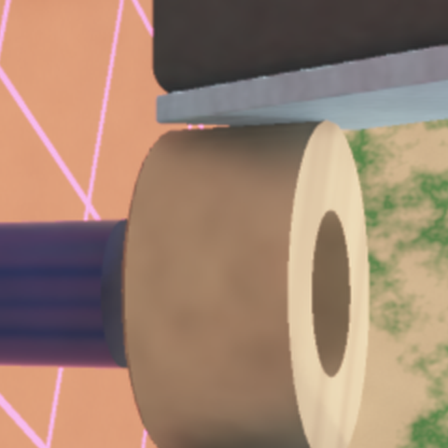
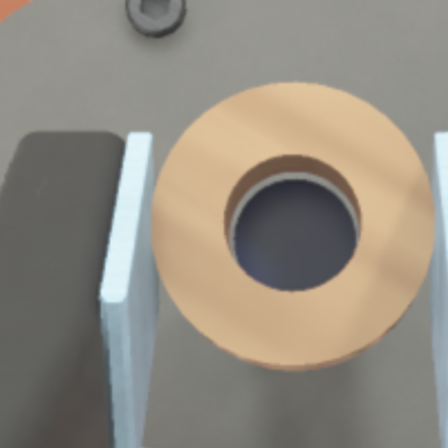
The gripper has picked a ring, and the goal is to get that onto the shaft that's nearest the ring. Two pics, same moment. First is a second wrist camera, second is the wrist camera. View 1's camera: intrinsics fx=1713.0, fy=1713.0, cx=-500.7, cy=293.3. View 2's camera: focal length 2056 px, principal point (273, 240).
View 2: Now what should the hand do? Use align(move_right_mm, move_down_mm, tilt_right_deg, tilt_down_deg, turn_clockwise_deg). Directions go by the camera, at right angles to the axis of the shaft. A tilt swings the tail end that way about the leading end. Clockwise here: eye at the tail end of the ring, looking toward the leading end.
align(0.0, -0.1, 0, 0, 0)
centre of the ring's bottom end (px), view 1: (174, 294)
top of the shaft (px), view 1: (125, 293)
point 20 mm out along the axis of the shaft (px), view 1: (430, 293)
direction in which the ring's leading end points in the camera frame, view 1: [-0.79, 0.00, 0.62]
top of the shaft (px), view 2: (294, 239)
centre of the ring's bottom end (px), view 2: (294, 236)
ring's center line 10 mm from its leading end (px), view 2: (292, 223)
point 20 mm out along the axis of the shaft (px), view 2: (291, 212)
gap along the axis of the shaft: 0.35 cm
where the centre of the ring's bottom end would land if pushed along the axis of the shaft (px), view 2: (295, 241)
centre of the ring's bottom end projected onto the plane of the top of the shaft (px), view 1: (125, 294)
